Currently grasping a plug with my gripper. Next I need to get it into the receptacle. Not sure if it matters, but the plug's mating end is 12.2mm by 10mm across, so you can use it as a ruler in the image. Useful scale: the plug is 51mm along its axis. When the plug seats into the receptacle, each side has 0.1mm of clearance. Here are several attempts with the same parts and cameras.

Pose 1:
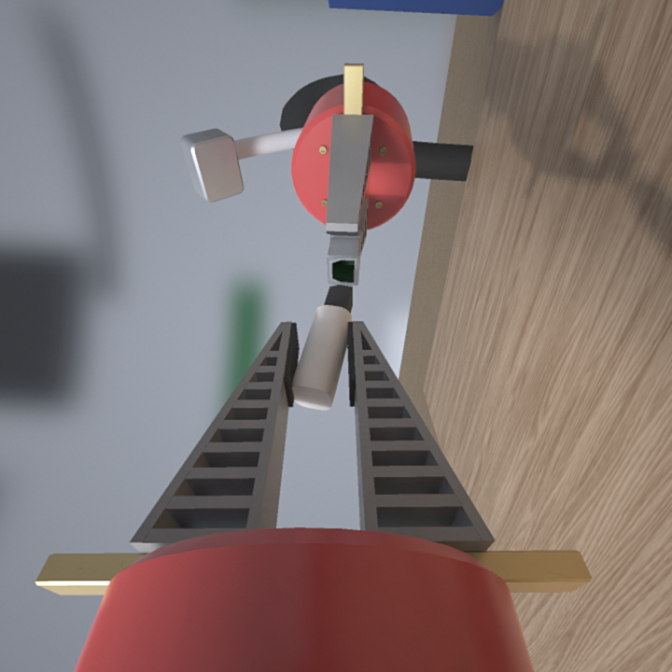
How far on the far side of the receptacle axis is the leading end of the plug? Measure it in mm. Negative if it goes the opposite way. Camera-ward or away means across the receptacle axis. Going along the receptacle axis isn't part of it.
3
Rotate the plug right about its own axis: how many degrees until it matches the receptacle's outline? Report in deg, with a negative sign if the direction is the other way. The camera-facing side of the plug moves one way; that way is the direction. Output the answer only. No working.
0
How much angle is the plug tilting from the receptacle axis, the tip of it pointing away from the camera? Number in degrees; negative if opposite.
-7
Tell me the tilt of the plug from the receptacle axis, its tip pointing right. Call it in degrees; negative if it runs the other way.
7
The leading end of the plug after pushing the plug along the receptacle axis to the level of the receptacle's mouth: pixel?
(343, 276)
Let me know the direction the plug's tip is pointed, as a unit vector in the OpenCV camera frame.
[0.22, -0.79, 0.58]

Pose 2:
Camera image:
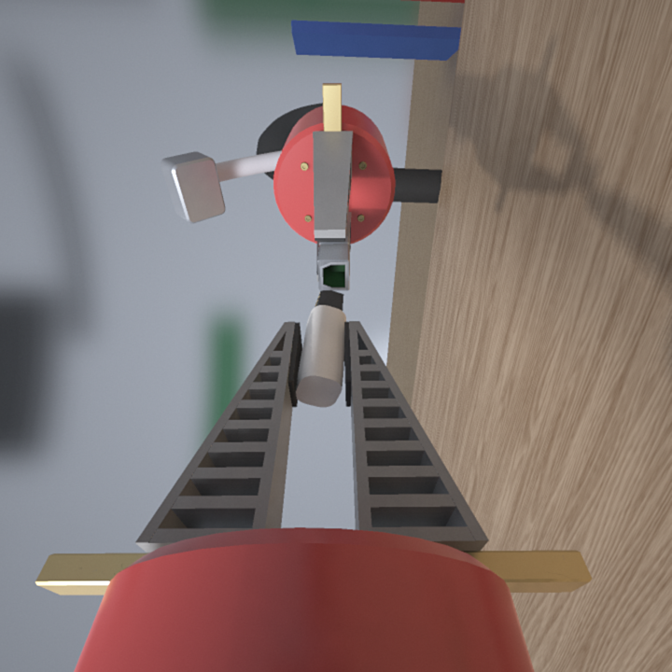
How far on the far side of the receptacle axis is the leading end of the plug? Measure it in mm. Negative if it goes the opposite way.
6
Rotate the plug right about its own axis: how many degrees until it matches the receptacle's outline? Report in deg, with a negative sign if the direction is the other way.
-19
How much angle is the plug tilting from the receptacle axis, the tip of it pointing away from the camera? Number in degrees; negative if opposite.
0
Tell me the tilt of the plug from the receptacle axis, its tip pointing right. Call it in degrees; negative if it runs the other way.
2
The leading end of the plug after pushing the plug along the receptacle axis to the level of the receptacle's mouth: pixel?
(329, 288)
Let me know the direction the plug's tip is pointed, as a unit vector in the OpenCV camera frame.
[0.05, -0.68, 0.73]

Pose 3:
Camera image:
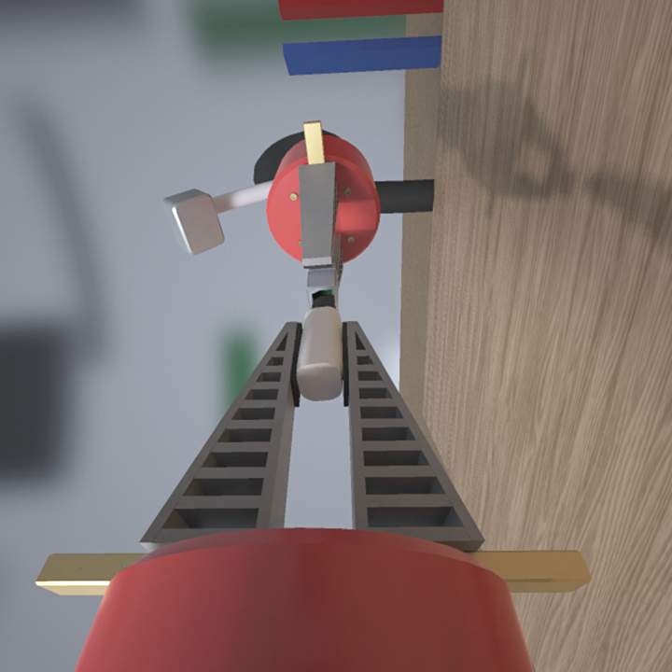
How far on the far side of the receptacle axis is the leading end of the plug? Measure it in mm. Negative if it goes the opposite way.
-6
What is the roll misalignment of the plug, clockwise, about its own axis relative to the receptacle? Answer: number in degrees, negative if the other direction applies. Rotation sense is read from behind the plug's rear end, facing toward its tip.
-2
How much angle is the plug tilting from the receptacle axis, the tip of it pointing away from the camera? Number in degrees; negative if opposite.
8
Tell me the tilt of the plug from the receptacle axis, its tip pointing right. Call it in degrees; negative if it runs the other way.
1
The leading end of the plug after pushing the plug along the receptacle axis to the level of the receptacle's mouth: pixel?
(325, 291)
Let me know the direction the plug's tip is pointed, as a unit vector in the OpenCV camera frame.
[0.01, -0.55, 0.83]

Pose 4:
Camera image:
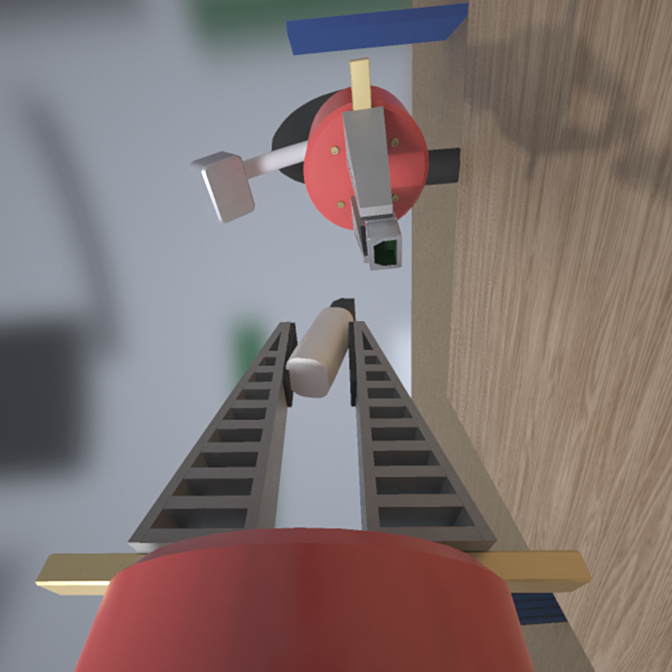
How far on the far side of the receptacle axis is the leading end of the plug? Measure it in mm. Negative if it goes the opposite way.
18
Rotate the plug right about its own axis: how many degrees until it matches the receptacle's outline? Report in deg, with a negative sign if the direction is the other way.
0
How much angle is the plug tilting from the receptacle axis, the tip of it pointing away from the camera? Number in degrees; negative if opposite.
14
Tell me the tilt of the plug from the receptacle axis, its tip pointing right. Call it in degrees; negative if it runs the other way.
14
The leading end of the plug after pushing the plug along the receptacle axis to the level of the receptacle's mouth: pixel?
(344, 292)
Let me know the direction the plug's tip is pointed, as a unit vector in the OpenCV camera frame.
[0.26, -0.51, 0.82]

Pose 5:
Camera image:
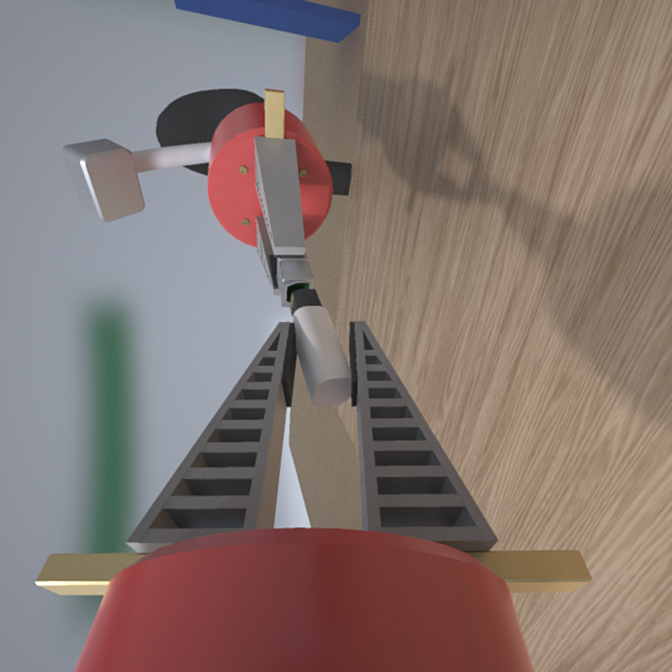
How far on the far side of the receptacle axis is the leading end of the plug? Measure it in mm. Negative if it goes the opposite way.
-4
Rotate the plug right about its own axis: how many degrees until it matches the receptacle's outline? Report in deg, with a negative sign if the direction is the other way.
-5
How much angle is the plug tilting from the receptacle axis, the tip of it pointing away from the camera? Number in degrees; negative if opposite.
-1
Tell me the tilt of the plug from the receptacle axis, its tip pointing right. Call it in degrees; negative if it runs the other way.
-4
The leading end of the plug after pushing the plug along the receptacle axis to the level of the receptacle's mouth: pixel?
(299, 287)
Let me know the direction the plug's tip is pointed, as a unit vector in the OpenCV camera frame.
[-0.28, -0.70, 0.66]
